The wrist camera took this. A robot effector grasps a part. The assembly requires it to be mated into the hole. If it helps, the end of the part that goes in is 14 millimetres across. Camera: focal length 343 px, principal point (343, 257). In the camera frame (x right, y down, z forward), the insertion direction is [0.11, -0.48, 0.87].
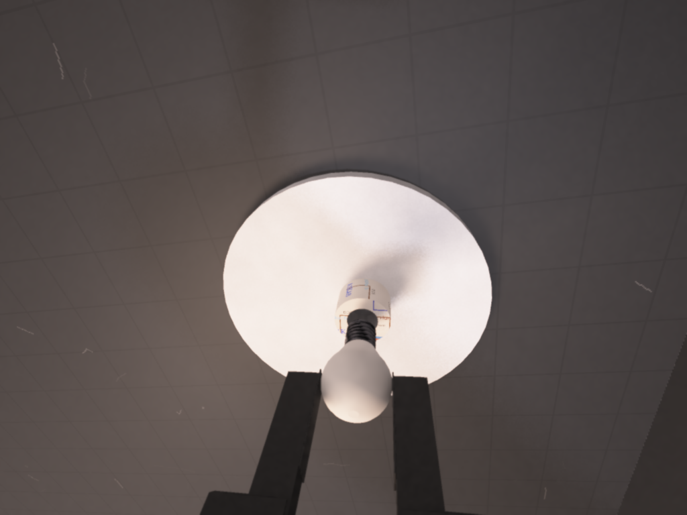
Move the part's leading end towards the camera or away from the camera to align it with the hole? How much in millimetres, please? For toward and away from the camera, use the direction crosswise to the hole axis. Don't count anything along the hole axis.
away, 1 mm
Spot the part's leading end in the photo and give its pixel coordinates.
(361, 330)
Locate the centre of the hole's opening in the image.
(362, 321)
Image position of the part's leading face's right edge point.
(375, 331)
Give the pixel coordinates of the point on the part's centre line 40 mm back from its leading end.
(354, 404)
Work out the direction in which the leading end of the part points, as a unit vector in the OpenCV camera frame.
[0.11, -0.48, 0.87]
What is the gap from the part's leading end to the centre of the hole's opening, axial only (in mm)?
8 mm
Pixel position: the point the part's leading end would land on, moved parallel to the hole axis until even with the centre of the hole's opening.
(362, 319)
